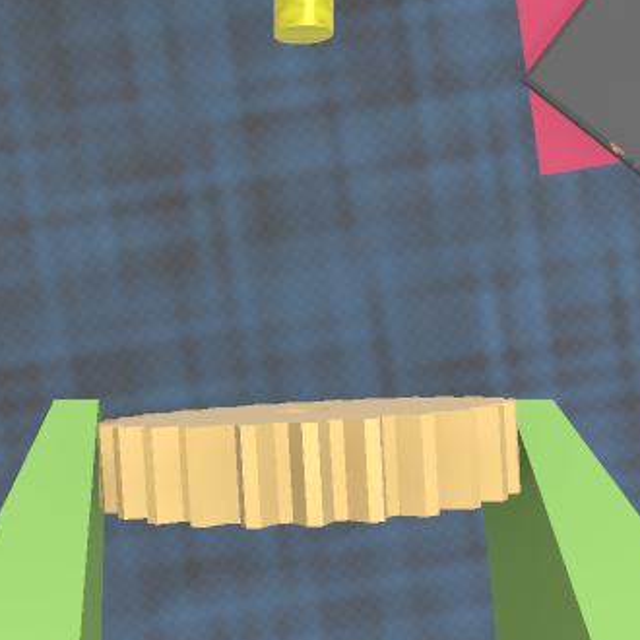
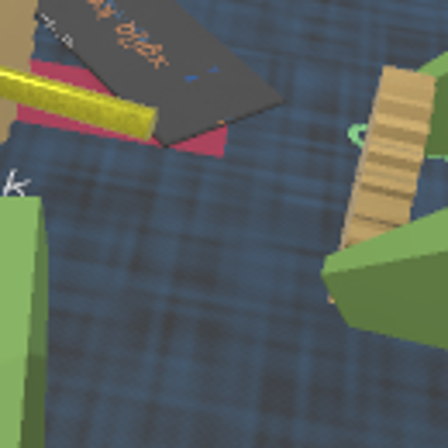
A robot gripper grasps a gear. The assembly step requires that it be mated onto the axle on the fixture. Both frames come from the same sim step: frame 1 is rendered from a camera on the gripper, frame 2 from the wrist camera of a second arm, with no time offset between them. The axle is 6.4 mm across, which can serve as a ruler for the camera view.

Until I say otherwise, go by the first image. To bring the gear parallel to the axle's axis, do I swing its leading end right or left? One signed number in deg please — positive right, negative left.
4
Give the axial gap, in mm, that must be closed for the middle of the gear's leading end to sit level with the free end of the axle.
41 mm
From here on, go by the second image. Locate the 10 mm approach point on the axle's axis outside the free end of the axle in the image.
[200, 139]
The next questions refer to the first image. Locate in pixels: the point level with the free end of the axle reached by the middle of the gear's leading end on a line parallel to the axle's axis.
[302, 35]
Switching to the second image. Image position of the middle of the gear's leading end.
[356, 184]
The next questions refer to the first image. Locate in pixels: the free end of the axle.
[303, 34]
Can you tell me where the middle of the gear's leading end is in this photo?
[299, 410]
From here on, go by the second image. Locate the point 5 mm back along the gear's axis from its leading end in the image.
[382, 190]
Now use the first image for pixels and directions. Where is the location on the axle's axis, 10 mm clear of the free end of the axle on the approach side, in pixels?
[302, 128]
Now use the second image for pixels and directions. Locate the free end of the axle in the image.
[152, 125]
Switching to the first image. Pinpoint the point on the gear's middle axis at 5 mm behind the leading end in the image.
[302, 454]
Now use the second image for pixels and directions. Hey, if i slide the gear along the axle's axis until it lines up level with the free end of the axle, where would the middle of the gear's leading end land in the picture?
[151, 125]
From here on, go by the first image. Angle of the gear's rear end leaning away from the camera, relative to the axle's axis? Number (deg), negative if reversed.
-1
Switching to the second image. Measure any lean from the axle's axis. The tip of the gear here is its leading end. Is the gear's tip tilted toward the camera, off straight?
Yes.
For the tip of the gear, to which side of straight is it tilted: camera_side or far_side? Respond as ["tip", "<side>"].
["tip", "camera_side"]
